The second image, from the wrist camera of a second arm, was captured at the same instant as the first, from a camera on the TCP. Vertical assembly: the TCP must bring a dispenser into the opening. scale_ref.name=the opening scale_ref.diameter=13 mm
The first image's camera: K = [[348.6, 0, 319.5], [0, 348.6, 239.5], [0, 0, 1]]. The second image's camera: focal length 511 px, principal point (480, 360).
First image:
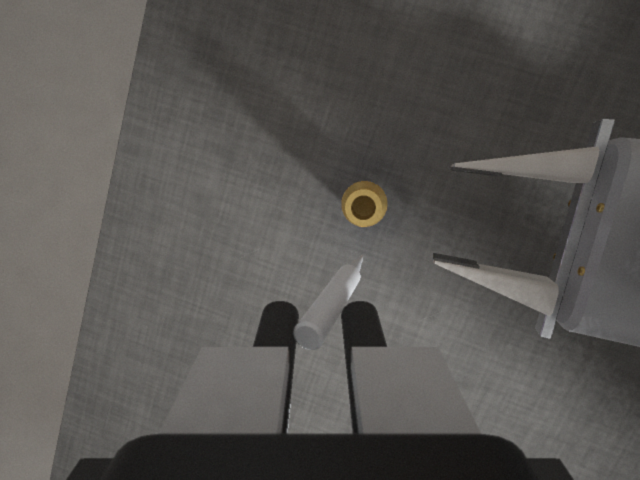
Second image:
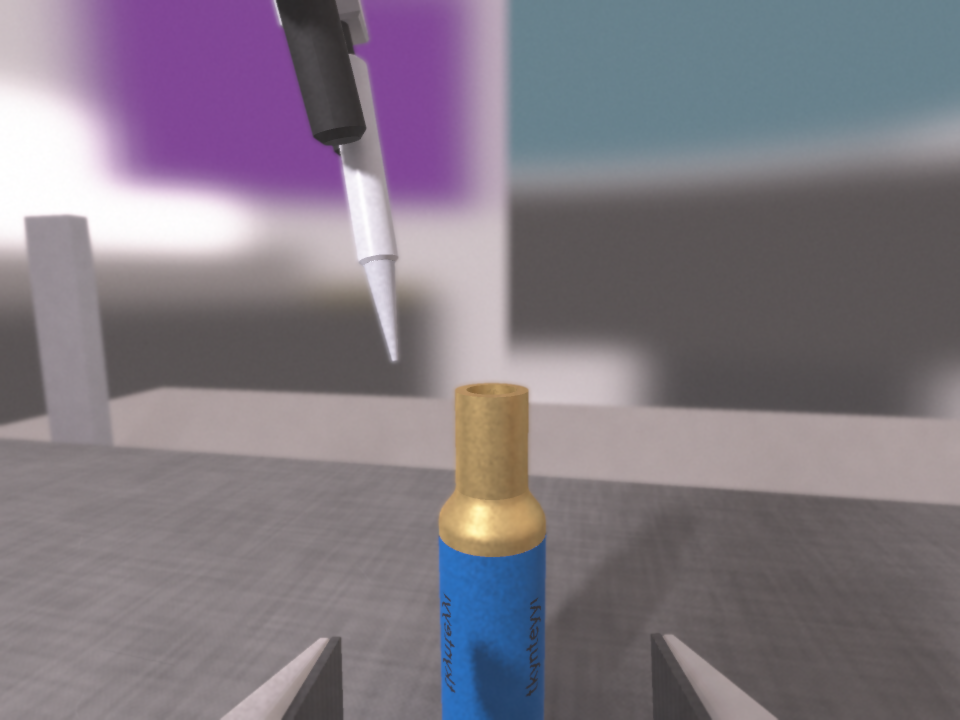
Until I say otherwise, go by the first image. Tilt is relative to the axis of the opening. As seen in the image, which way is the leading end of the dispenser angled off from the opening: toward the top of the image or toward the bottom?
top
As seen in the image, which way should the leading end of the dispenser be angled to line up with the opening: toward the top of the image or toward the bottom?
bottom
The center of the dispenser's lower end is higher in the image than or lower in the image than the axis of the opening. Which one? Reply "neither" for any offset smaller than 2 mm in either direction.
Lower
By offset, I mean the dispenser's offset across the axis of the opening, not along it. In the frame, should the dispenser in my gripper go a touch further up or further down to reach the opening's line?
up
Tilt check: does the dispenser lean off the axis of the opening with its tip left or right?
Right
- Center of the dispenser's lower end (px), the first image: (361, 256)
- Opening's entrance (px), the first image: (363, 207)
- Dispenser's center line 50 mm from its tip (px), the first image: (333, 299)
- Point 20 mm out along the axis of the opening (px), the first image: (362, 210)
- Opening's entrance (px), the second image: (491, 389)
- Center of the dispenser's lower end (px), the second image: (395, 360)
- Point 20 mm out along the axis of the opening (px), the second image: (491, 311)
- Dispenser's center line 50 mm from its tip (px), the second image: (363, 167)
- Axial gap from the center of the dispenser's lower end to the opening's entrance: 8 mm
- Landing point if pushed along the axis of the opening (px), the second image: (396, 391)
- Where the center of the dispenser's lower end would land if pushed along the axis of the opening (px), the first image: (362, 253)
